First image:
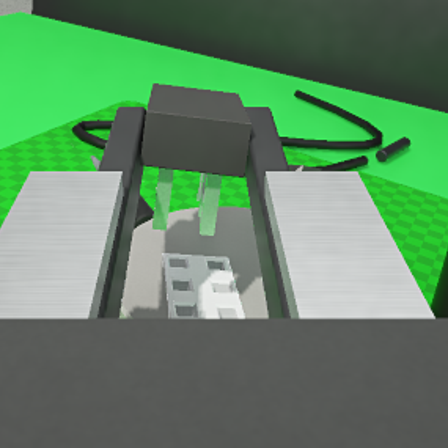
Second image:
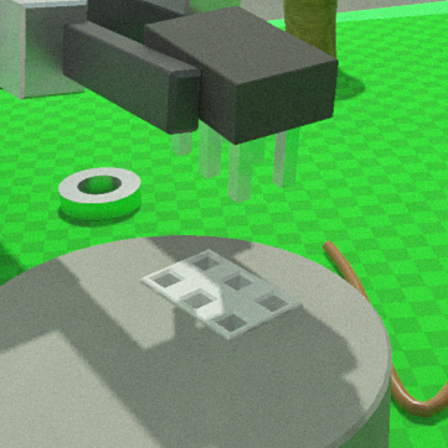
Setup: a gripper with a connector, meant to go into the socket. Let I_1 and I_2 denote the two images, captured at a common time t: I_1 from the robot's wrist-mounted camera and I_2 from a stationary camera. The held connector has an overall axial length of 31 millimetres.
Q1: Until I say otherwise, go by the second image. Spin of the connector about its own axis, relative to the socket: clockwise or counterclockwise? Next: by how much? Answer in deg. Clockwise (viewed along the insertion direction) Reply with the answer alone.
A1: 6° clockwise
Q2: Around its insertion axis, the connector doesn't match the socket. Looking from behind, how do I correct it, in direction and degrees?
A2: Counter-clockwise by 6°
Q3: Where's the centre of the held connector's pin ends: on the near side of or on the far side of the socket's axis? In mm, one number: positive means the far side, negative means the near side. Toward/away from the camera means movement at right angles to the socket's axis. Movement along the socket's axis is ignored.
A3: 11
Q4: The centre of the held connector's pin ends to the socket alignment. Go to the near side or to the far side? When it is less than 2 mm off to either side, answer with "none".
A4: Near side
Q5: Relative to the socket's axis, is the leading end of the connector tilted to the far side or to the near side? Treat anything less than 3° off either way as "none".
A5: Far side
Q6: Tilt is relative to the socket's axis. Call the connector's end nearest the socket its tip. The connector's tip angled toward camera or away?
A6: away
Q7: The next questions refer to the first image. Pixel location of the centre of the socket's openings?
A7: (201, 285)
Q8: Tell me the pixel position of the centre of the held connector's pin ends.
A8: (182, 212)
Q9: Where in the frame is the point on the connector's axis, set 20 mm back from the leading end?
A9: (192, 141)
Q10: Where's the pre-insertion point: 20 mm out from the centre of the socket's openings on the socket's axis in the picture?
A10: (212, 224)
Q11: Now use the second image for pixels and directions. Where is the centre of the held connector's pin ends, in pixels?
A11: (231, 166)
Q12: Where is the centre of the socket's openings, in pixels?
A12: (218, 289)
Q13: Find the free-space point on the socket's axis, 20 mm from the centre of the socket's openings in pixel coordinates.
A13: (215, 212)
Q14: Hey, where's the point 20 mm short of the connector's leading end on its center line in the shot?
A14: (235, 87)
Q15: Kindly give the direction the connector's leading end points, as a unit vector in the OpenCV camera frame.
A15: [0.01, 0.86, 0.50]
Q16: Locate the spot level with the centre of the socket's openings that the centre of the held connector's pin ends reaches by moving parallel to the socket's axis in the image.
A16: (235, 265)
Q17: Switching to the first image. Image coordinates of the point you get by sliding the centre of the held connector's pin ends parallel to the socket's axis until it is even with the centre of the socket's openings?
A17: (170, 295)
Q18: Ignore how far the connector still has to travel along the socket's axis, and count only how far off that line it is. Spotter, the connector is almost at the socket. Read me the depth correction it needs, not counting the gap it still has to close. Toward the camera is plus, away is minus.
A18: -8 mm
